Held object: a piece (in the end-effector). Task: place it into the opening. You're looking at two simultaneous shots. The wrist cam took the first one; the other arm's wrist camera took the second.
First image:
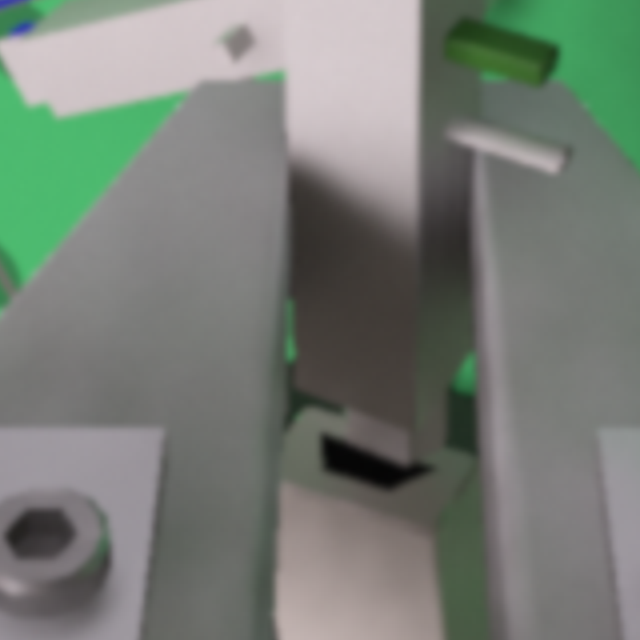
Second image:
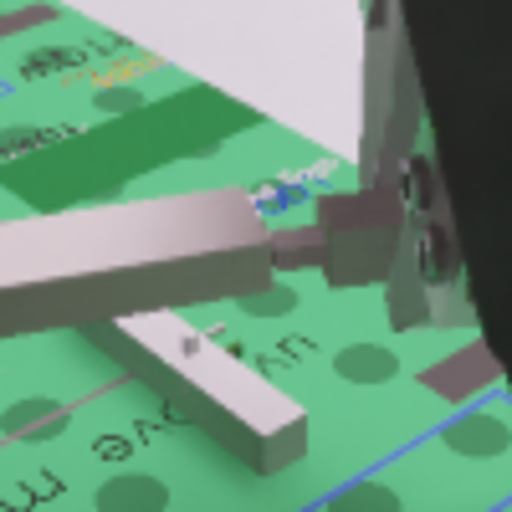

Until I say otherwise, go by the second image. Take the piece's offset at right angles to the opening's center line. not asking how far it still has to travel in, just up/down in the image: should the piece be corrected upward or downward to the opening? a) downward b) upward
b
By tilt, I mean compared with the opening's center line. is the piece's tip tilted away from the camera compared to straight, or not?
yes
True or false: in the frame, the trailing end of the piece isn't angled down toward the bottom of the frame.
False
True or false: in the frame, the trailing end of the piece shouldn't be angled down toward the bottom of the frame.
True
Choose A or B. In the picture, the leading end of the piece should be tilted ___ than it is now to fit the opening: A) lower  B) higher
A
